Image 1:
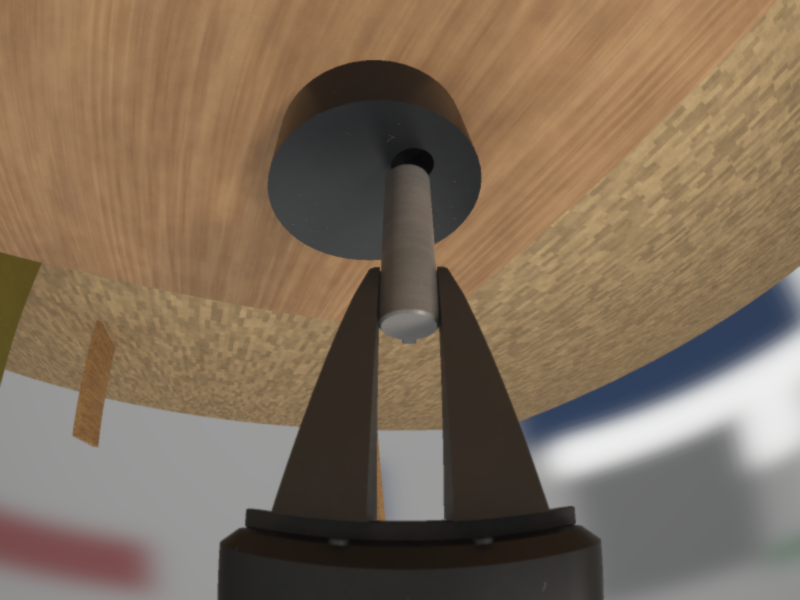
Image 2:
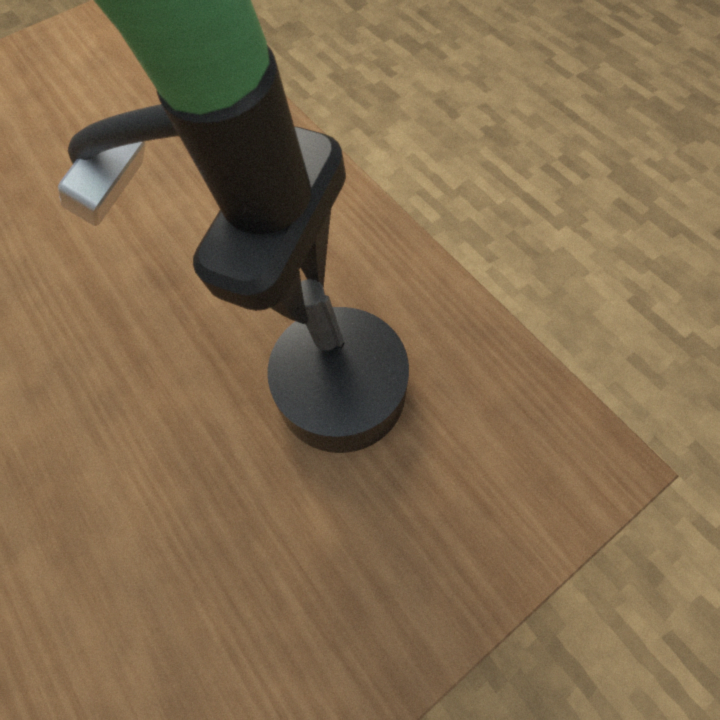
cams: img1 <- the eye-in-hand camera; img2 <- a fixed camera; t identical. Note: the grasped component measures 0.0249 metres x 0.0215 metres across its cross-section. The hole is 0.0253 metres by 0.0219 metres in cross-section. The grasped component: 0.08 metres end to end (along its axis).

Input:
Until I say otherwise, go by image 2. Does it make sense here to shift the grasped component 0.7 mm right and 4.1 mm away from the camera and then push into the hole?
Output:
No. Tilt the grasped component's rear end 5° right and 3° away from the camera, pivoting on its tip. Then make that move, and guide it straight in.
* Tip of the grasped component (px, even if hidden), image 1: (407, 180)
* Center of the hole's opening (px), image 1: (412, 165)
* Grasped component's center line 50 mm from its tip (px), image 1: (408, 260)
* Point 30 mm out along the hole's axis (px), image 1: (420, 206)
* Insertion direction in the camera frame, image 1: [-0.10, -0.83, 0.55]
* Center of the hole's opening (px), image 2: (327, 339)
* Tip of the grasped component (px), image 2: (326, 338)
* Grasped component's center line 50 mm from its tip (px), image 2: (316, 311)
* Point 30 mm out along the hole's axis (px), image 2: (324, 322)
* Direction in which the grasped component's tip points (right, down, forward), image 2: [0.10, 0.36, 0.93]
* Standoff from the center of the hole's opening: 9.7 mm
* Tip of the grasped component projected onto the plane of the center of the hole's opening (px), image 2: (327, 344)
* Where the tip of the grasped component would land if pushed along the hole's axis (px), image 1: (405, 168)

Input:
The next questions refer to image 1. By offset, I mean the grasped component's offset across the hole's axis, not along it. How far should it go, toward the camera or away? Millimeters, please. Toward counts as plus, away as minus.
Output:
+1.2 mm
